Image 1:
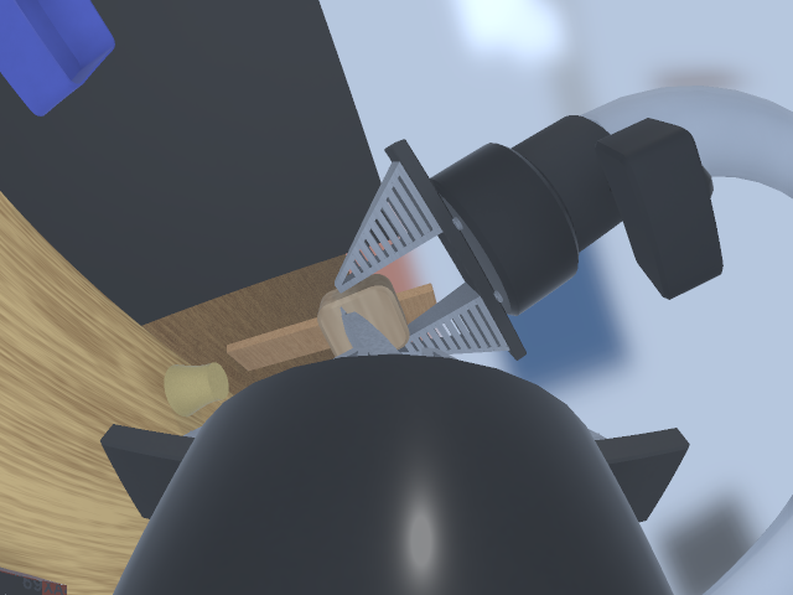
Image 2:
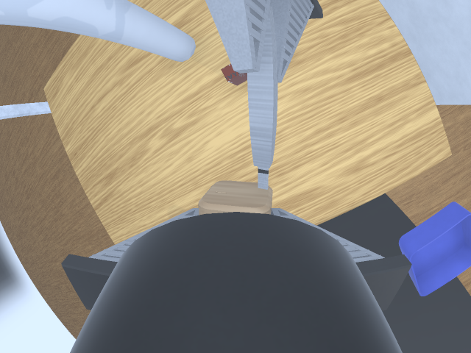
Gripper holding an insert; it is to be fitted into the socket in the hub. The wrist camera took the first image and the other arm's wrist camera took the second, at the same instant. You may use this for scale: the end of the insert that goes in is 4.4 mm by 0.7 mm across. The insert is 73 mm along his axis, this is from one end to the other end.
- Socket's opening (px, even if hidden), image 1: (376, 342)
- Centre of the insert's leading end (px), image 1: (342, 312)
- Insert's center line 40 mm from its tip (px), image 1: (373, 350)
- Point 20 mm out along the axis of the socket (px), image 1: (378, 368)
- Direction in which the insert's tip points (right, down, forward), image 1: [-0.35, -0.24, 0.90]
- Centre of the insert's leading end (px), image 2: (263, 188)
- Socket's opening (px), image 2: (220, 192)
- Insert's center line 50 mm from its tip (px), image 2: (262, 71)
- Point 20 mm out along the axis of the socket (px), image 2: (220, 146)
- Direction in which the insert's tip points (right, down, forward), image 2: [0.06, 0.83, 0.56]
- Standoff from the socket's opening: 0.8 mm
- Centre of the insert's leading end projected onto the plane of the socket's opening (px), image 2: (262, 190)
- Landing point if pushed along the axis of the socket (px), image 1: (342, 311)

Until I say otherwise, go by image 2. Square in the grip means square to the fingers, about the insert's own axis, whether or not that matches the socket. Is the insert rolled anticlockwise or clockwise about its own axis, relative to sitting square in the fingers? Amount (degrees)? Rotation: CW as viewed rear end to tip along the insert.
Anticlockwise, 12°

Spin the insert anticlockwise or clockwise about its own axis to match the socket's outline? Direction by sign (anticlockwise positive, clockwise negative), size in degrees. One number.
11

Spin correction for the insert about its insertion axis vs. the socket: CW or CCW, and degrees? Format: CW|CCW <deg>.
CCW 11

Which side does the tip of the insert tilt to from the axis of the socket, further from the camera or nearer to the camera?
Further

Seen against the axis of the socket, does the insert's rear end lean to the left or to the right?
Left

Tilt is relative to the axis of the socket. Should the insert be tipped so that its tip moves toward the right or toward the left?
Its tip should move toward the left.

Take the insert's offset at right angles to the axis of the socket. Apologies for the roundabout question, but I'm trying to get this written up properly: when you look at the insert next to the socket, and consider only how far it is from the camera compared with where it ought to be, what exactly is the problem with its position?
It's too far from the camera

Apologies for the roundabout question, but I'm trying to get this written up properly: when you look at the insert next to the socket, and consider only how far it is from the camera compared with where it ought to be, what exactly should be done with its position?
Move it closer to the camera

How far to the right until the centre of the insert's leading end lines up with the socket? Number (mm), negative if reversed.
-18.2

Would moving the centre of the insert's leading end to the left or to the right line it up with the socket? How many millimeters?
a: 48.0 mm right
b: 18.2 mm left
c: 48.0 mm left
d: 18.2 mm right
b

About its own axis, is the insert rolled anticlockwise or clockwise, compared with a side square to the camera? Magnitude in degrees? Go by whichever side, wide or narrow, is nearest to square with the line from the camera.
Can't tell exactly from this view: probably between 48° clockwise and 1° clockwise. I'd look again from closer, or from another side.

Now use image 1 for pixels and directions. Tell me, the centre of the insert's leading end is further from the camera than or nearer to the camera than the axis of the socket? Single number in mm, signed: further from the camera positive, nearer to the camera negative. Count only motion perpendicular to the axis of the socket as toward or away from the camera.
-13.0

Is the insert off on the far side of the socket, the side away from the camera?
No
